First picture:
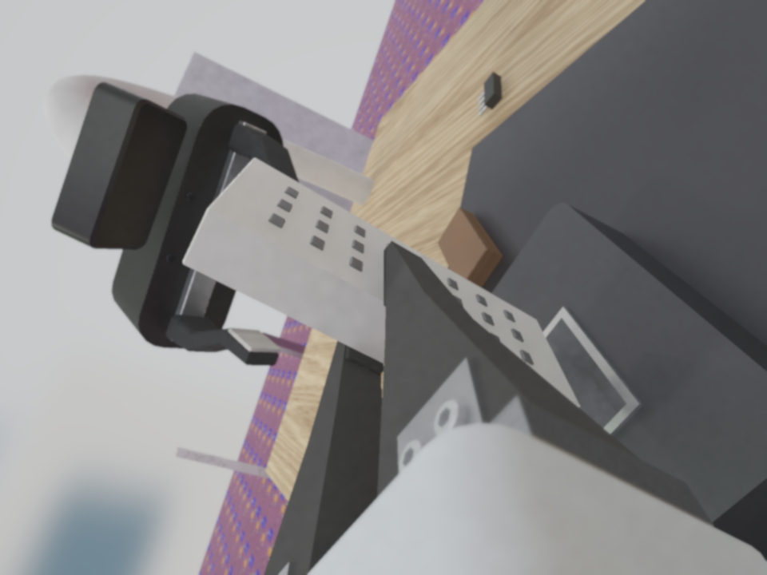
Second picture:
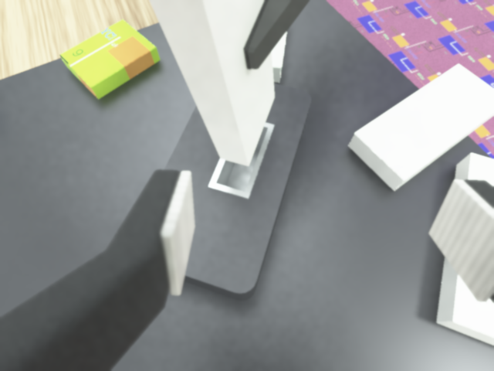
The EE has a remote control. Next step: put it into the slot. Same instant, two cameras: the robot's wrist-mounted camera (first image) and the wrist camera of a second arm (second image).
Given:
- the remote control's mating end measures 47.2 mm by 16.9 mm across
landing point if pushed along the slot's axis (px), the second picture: (248, 145)
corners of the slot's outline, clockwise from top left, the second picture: (241, 120), (268, 127), (244, 191), (215, 183)
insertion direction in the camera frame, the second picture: [0.01, 0.44, 0.90]
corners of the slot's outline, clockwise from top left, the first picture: (561, 317), (626, 403), (589, 442), (534, 351)
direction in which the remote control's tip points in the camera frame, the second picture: [0.12, 0.36, 0.93]
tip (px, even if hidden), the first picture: (540, 375)
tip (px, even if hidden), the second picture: (248, 127)

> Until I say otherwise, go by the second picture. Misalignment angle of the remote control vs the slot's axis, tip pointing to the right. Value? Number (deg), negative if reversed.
6

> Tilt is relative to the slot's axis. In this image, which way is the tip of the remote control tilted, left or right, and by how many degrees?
Right, 6 degrees

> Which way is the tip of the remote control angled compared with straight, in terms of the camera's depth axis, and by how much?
Away from the camera, 5°

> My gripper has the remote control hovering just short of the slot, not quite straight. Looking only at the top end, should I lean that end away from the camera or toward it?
Away from the camera.
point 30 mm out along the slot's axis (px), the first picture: (508, 349)
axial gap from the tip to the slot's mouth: 18.7 mm

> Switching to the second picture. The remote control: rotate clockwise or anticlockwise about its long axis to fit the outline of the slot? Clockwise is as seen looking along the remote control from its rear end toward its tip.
anticlockwise

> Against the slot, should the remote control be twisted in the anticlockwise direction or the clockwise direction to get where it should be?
anticlockwise
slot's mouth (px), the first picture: (574, 374)
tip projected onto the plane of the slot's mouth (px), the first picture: (581, 390)
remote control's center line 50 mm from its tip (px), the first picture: (418, 309)

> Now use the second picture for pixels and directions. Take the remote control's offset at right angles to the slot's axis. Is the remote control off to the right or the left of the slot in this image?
The right

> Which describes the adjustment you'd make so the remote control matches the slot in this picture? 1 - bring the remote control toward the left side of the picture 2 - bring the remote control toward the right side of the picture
1
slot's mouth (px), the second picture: (243, 154)

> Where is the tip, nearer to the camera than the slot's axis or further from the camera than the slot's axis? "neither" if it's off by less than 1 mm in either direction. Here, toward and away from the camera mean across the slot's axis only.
further

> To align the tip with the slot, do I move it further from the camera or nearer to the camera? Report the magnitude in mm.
nearer, 6.5 mm
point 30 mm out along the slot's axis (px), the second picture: (241, 124)
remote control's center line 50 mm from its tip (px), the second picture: (235, 66)

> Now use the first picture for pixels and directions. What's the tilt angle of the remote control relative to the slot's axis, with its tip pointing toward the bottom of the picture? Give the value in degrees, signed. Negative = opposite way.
7
